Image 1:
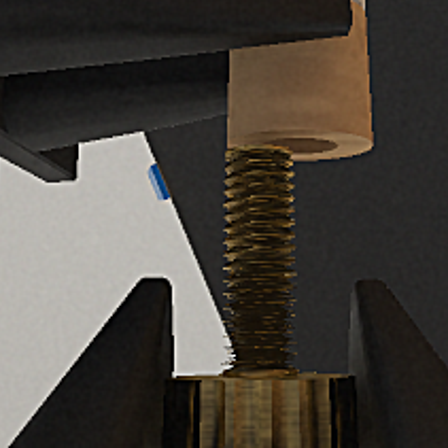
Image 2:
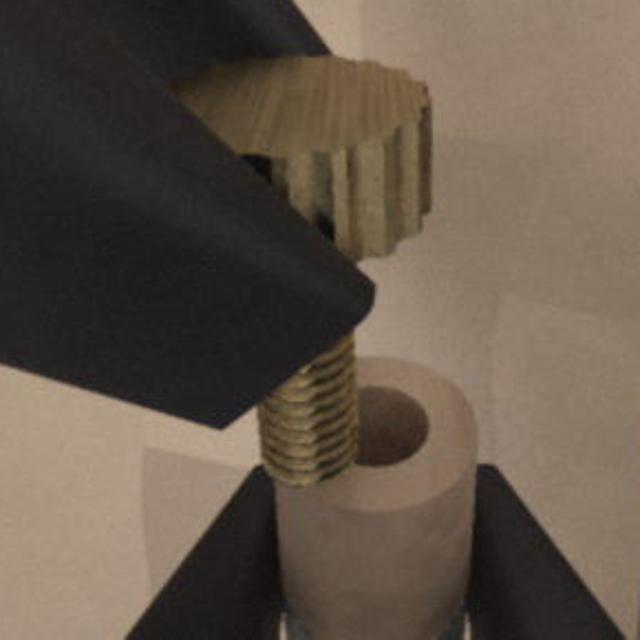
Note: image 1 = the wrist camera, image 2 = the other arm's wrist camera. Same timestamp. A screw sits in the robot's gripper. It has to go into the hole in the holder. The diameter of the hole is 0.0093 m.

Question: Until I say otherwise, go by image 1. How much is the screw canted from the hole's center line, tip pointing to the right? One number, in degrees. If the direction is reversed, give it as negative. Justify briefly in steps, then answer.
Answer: Tip at (258, 151)
20 mm back along its center line: (260, 350)
If it were straight, that would be at (256, 350)
The difference has a component of 3.5 px to the right
At about 9.81 px/mm, that's 3.5 / 9.81 = 0.4 mm
Its rear end leans asin(0.4 / 20) = 1° that way, so its tip points to the left
=> -1
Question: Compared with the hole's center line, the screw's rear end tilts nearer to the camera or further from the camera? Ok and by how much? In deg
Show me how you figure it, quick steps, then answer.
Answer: If it were straight, the screw would be seen about 79° from end-on
It's seen about 78° from end-on
Its rear end leans 79 - 78 = 1° nearer to the camera, so its tip points further from the camera
=> Nearer, 1°
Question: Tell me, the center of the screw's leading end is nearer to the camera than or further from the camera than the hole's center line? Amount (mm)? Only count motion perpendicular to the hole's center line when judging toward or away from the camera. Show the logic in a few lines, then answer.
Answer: Image 1: tip at (258, 151), hole at (299, 146)
Image 2: tip at (310, 451), hole at (375, 424)
Let g be the gap along the axis, d the offset away from image 1's camera, and s the offset to the right in image 1
s ≈ -4.8 mm
In image 1 it looks 0.5 mm out along the axis: 0.98 g + 0.2 d + 0.01 s = 0.5
In image 2 it looks -5.2 mm across the axis (right is positive): 1.0 d + 0.03 s = -5.2
Solving: g = 1.6 mm, d = -5.1 mm
=> Nearer, 5.1 mm
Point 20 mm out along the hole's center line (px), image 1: (301, 332)
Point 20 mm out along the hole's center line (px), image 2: (375, 221)
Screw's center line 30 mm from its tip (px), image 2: (287, 99)
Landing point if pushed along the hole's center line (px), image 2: (310, 466)
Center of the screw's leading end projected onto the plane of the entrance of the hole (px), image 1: (259, 136)
